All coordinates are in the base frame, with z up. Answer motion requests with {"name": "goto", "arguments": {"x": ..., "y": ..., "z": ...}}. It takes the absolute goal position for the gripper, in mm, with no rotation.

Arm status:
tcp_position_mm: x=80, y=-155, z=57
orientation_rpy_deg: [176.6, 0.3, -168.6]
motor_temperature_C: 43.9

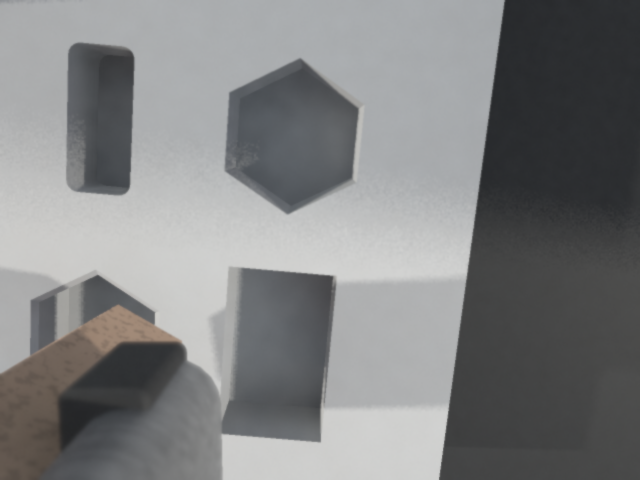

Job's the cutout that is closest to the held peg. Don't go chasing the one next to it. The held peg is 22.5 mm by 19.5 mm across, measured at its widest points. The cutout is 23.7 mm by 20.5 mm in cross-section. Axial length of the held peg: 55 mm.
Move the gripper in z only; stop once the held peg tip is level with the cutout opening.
{"name": "goto", "arguments": {"x": 80, "y": -155, "z": 45}}
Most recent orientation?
[176.6, 0.3, -168.6]
